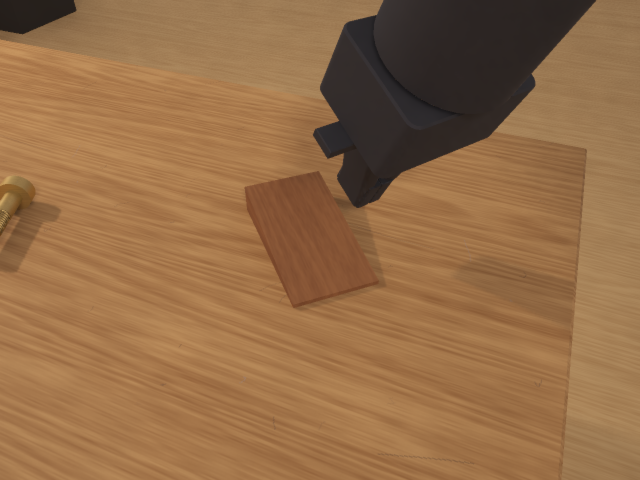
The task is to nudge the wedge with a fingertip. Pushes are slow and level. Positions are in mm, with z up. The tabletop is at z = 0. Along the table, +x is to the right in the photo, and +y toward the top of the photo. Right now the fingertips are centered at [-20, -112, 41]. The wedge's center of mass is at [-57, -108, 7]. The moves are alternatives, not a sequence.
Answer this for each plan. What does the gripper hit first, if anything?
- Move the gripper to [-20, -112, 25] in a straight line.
Nothing
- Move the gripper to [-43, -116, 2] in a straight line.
The wedge
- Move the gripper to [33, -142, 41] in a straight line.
Nothing
